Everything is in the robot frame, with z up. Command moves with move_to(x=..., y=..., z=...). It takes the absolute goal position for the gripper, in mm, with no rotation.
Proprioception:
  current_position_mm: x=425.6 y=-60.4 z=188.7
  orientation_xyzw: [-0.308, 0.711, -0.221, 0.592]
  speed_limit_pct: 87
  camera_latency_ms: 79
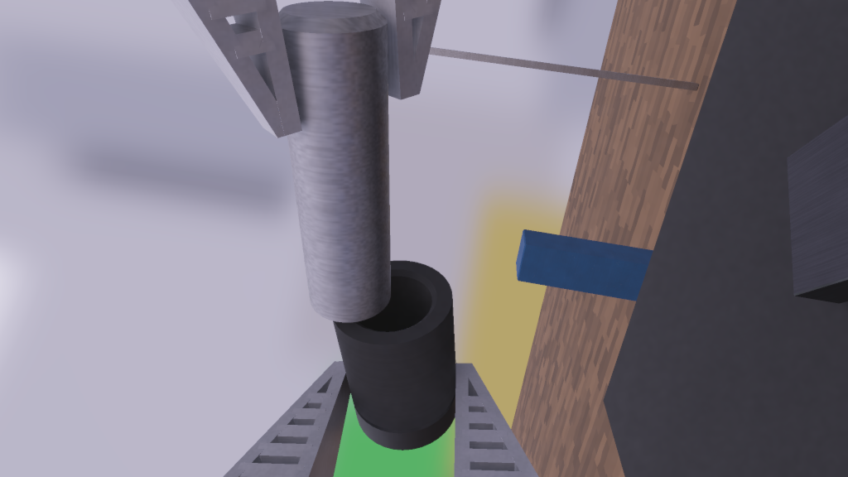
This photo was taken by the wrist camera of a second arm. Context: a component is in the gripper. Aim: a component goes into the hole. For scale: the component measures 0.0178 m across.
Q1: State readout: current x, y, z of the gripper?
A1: x=425.6 y=-60.4 z=188.7
